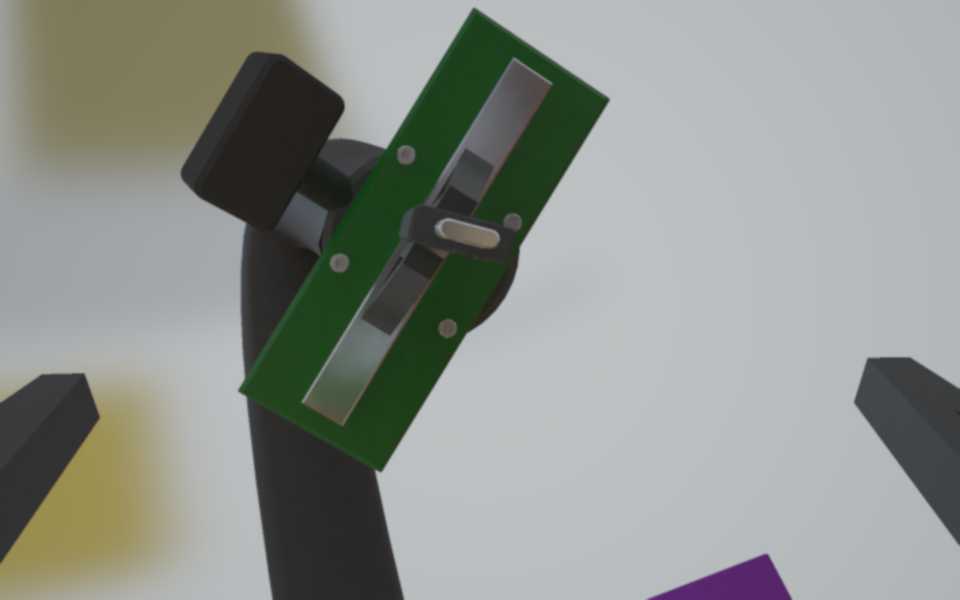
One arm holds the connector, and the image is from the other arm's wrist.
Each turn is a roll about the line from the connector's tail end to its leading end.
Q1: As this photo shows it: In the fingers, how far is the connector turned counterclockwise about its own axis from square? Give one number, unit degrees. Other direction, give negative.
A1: 17
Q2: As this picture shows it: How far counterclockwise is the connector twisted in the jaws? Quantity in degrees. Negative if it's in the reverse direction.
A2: 17
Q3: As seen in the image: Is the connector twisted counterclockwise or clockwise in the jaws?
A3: Counterclockwise
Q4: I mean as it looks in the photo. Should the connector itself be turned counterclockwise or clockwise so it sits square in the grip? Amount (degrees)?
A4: 17° clockwise
